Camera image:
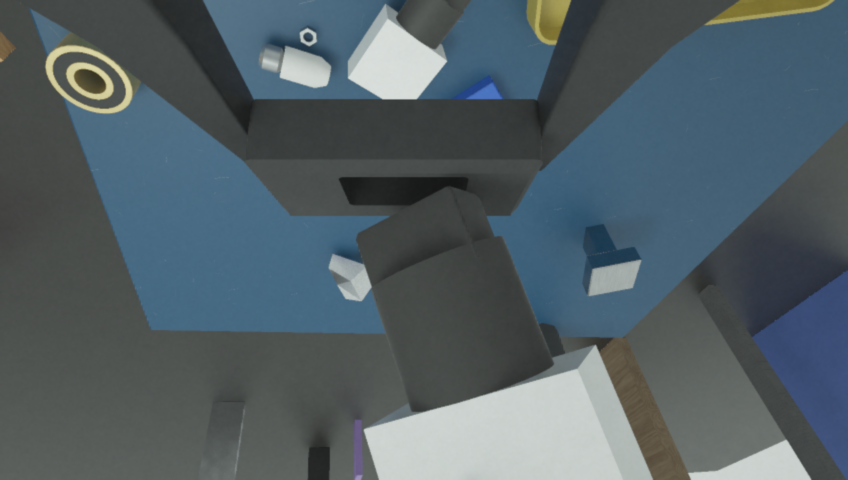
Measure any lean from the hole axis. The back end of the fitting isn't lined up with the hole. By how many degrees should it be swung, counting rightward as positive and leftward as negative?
-20°

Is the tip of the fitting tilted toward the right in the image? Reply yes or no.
no

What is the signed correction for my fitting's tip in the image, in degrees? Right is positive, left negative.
20°

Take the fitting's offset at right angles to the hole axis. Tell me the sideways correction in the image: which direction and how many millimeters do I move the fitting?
Left, 2.6 mm

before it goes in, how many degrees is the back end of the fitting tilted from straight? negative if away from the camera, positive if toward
-3°

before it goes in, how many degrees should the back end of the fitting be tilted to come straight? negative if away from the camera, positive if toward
+3°
